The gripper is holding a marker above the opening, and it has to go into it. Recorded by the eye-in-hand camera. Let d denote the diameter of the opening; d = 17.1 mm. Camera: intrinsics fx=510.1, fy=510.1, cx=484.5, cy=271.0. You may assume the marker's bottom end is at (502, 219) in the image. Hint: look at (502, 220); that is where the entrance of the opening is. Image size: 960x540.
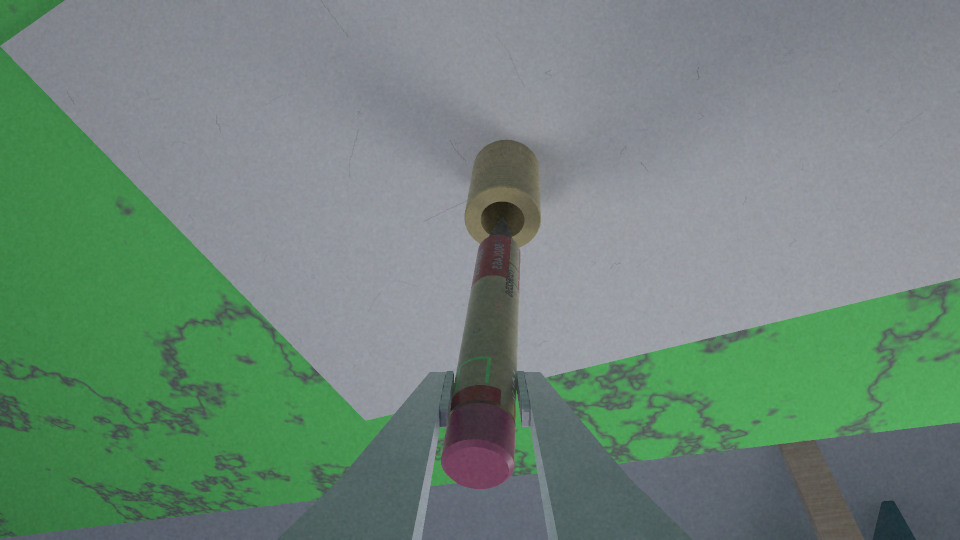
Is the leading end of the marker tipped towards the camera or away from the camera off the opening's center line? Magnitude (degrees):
Away, 7°

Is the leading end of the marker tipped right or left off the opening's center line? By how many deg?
Right, 1°

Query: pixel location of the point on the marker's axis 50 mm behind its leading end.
(495, 290)

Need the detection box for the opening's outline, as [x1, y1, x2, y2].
[480, 201, 524, 238]

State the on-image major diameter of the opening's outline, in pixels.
44 px

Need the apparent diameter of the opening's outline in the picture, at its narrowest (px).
37 px

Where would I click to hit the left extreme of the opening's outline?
(480, 218)

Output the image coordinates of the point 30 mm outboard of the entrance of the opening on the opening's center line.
(499, 268)

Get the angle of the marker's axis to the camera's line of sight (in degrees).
26°

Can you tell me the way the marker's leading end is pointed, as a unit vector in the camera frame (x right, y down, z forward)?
[0.07, -0.52, 0.85]

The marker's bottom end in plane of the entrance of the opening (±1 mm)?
Yes

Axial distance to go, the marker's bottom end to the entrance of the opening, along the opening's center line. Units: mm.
0.2 mm

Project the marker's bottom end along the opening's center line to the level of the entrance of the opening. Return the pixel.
(502, 218)

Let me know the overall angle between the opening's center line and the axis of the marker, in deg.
7°
